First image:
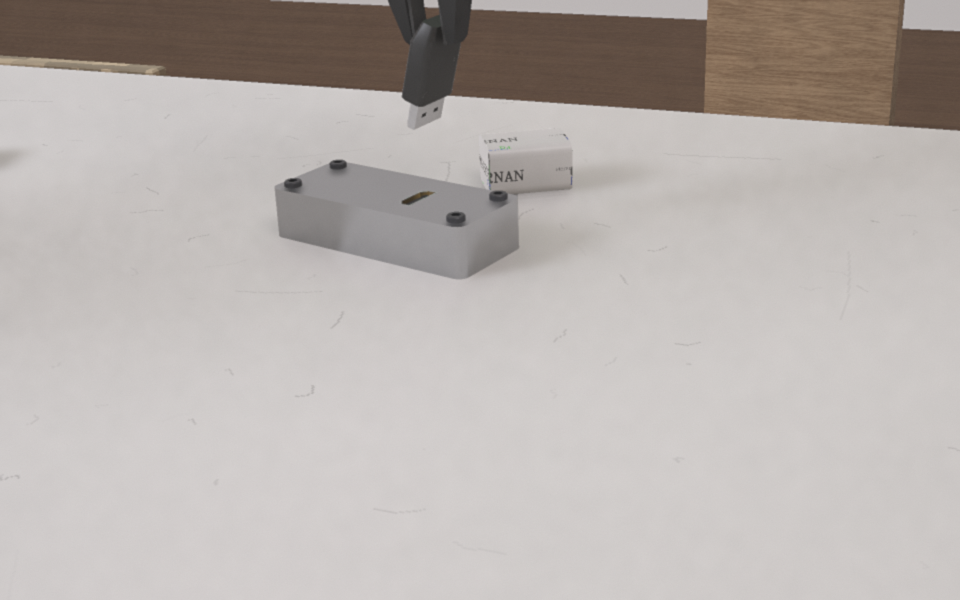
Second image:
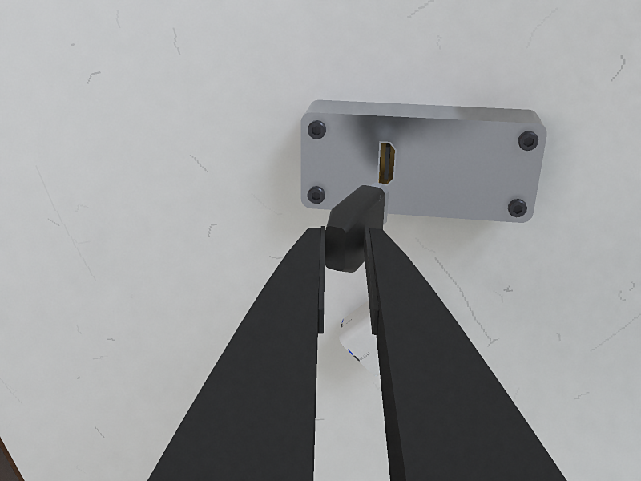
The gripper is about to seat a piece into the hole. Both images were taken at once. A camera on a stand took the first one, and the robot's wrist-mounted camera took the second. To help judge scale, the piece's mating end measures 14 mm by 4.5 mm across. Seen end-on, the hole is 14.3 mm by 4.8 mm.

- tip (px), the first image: (422, 121)
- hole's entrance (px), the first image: (416, 197)
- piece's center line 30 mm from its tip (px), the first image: (437, 34)
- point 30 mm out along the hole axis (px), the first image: (411, 107)
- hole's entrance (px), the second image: (386, 164)
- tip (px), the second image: (381, 205)
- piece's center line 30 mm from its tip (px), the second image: (342, 242)
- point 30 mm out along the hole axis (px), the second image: (381, 198)
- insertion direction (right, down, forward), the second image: [0.14, -0.44, 0.89]
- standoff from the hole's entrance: 24 mm
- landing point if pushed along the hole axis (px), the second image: (385, 177)
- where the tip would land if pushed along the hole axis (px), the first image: (426, 193)
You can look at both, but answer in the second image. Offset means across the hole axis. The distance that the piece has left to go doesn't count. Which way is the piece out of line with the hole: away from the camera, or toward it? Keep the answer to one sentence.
It is out of line away from the camera.
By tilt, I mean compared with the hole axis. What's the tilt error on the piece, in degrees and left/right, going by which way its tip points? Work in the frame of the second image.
17° right
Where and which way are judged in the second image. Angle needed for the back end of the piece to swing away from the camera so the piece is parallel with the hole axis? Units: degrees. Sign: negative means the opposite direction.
0
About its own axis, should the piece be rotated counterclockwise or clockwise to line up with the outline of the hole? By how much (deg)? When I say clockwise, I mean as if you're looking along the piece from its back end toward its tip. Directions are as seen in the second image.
0°
